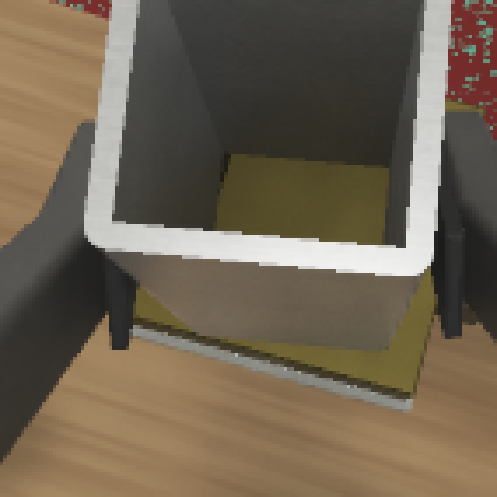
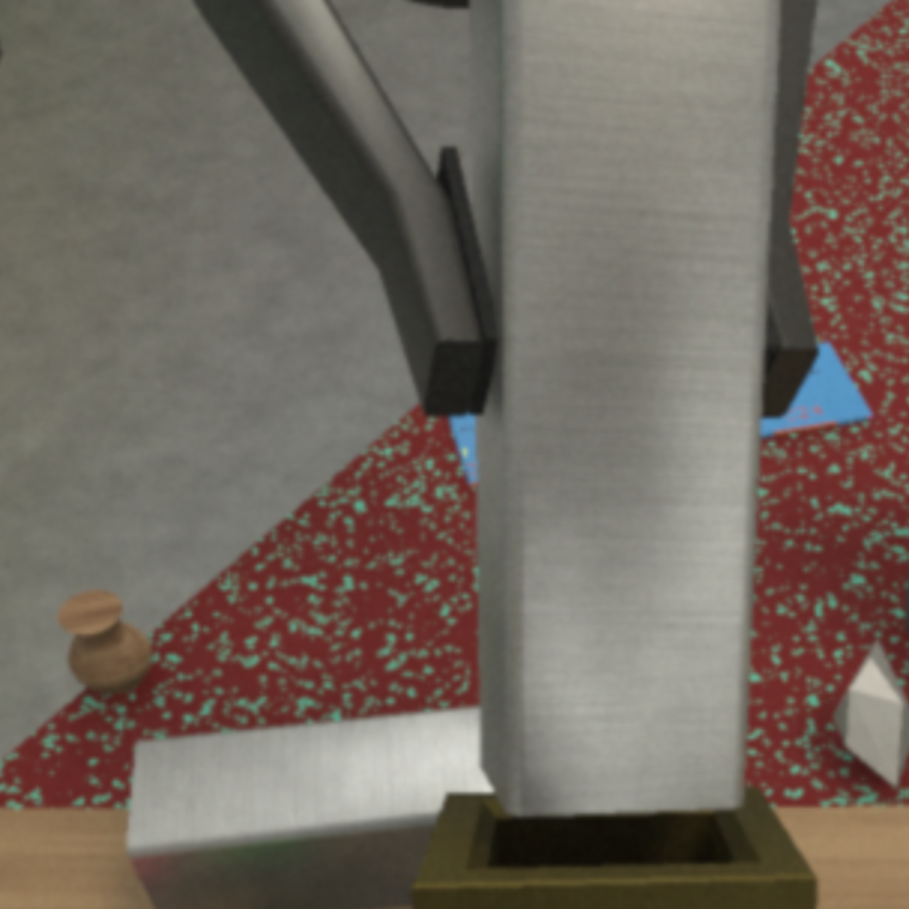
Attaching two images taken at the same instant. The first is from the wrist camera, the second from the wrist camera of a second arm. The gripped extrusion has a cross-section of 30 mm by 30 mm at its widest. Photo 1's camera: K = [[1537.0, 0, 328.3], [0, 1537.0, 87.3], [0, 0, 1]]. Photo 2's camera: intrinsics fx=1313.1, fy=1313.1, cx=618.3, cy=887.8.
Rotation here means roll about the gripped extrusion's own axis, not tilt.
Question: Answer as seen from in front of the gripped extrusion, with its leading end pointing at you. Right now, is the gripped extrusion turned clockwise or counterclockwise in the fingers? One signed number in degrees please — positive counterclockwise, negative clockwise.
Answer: 7
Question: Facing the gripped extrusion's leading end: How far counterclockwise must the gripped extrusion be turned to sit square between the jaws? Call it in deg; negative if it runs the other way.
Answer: -7
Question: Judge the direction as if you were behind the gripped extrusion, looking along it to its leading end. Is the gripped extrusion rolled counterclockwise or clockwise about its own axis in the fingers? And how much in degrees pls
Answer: Clockwise, 7°
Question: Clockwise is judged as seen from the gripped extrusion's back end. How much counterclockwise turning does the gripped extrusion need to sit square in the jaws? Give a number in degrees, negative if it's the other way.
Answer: 7
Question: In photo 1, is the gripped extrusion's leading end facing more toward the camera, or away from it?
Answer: Away
